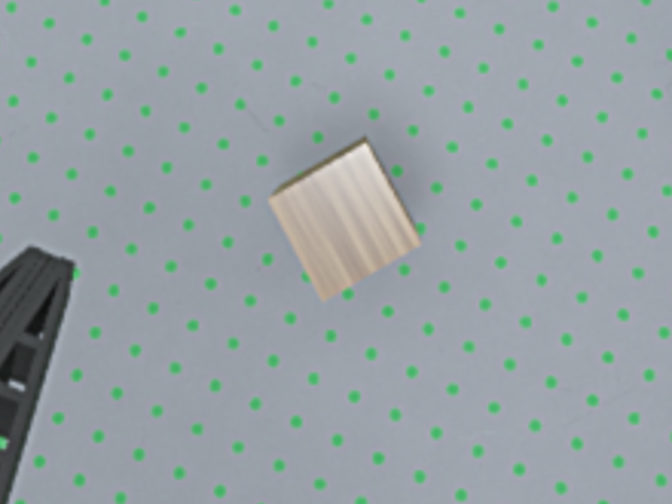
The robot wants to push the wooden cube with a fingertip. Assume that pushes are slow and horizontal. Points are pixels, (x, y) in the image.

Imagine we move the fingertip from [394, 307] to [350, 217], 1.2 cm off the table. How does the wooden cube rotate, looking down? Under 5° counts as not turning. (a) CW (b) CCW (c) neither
c

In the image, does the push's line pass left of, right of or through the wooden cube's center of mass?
Through it

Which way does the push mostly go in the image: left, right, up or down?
up
